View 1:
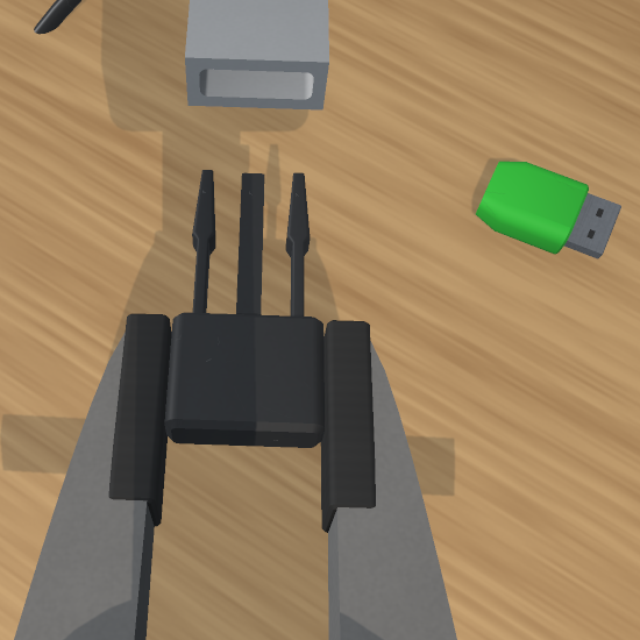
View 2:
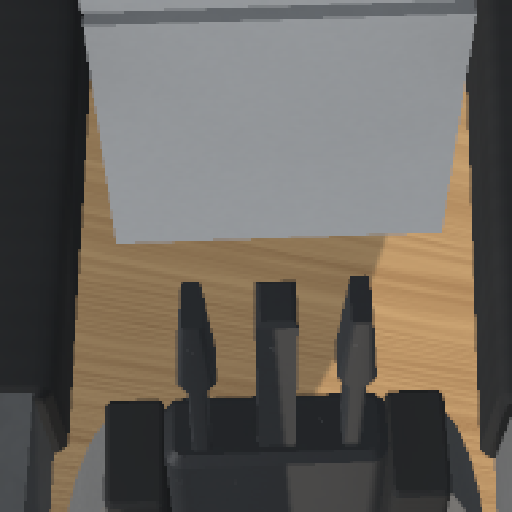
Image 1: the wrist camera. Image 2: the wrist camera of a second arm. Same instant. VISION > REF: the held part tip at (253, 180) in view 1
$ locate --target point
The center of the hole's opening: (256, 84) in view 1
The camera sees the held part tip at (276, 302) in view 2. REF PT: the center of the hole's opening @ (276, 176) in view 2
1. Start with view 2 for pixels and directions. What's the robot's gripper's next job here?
It's lined up and straight, so slide it straight in.

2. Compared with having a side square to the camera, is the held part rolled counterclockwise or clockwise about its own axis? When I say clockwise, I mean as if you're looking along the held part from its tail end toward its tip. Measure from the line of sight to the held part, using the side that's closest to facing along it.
Clockwise
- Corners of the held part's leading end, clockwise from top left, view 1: (202, 169), (304, 172), (302, 191), (202, 188)
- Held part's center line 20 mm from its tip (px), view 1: (249, 278)
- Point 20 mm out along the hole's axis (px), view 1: (253, 170)
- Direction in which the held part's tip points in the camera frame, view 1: [0.03, -0.91, 0.42]
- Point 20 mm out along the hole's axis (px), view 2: (276, 290)
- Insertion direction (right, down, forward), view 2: [0.00, -0.50, -0.86]
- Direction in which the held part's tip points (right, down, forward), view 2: [0.00, -0.50, -0.86]
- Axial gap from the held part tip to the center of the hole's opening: 22.3 mm
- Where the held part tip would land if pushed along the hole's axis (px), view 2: (276, 176)
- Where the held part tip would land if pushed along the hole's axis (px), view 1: (256, 84)
